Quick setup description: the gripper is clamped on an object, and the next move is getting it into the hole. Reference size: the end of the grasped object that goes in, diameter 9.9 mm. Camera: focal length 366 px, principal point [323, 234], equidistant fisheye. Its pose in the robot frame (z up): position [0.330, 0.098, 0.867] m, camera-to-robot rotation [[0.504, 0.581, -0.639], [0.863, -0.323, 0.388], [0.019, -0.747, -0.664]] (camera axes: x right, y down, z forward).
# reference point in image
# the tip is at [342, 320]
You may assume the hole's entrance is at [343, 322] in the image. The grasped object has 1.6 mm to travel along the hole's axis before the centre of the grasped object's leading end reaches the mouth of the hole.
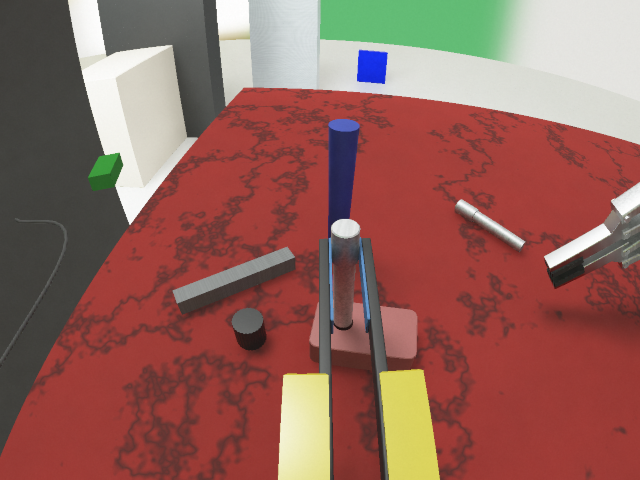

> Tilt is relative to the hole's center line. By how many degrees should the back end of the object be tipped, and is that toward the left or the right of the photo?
2°, toward the right.

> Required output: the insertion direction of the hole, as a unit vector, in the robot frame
[0.00, 0.00, -1.00]

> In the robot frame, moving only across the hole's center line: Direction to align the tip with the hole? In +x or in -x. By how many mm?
0 mm

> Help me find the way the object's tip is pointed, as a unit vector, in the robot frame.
[0.01, 0.04, -1.00]
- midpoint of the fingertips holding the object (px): [344, 245]
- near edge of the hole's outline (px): [342, 330]
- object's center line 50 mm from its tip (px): [344, 254]
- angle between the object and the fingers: 90 degrees
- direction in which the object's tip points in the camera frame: [0.02, 0.74, 0.67]
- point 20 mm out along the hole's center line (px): [345, 299]
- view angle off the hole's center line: 35 degrees
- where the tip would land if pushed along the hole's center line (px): [342, 321]
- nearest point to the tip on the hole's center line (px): [343, 320]
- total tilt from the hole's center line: 2 degrees
